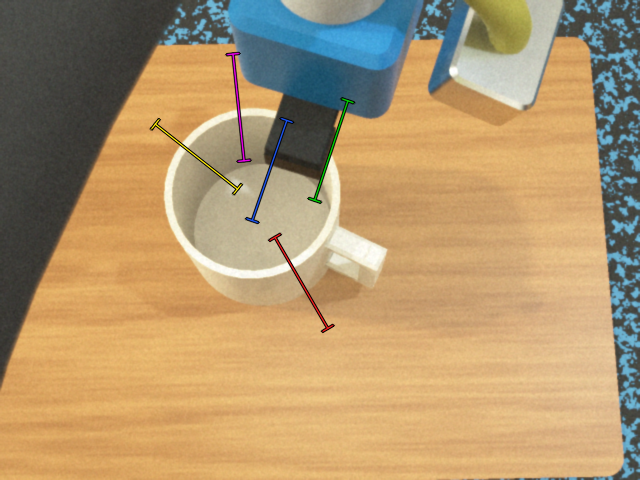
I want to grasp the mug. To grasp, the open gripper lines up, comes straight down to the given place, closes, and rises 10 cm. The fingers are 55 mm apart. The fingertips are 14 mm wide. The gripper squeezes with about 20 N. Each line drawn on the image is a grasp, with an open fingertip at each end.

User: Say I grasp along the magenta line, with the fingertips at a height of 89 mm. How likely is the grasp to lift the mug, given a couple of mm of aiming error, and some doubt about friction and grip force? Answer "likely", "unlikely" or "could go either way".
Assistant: unlikely

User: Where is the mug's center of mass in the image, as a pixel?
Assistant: (269, 221)
